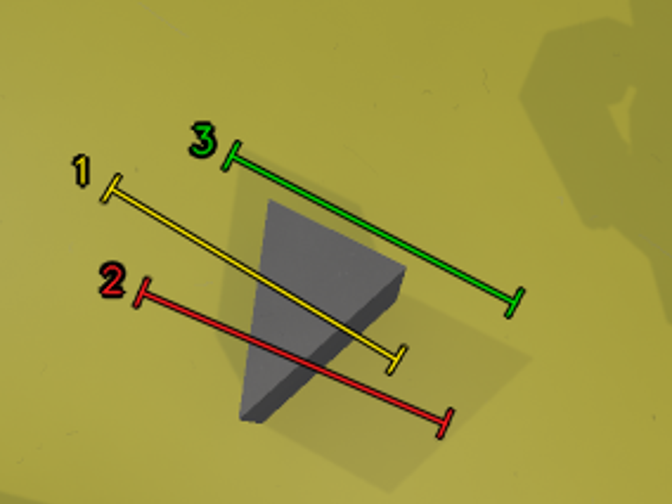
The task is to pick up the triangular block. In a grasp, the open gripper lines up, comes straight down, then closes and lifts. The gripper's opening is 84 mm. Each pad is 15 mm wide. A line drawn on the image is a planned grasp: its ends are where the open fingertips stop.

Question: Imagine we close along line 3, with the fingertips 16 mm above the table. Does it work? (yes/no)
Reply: no
